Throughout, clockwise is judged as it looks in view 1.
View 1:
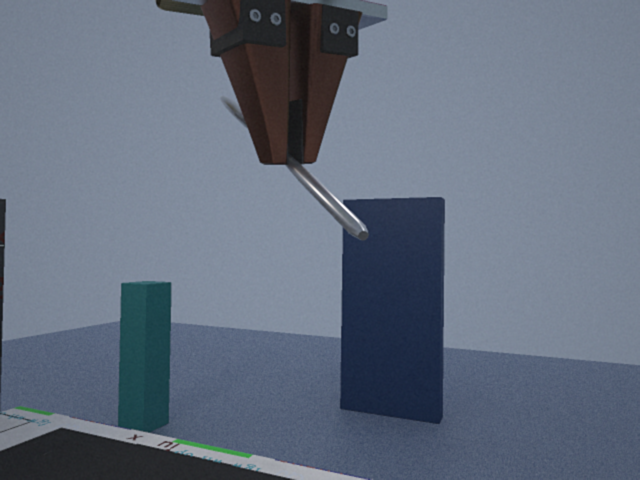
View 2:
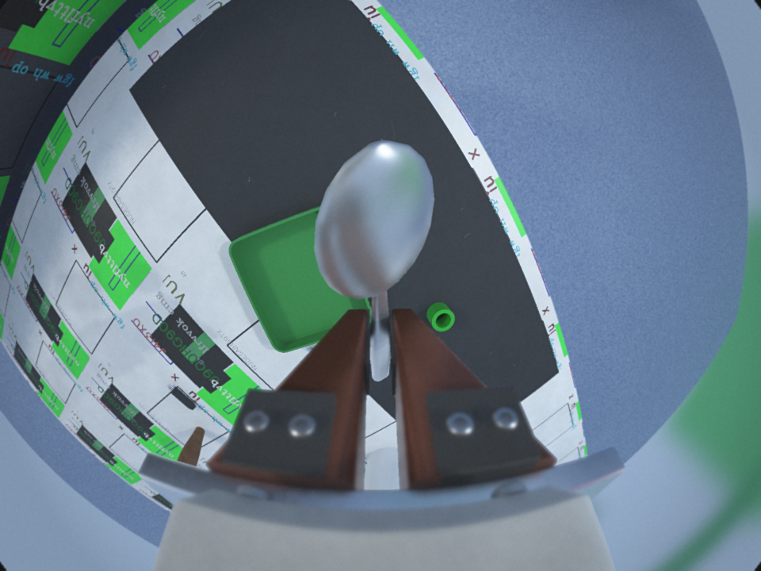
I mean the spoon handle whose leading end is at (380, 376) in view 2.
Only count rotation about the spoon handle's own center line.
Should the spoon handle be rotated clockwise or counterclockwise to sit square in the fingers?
Counterclockwise
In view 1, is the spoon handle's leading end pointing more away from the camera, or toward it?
Toward
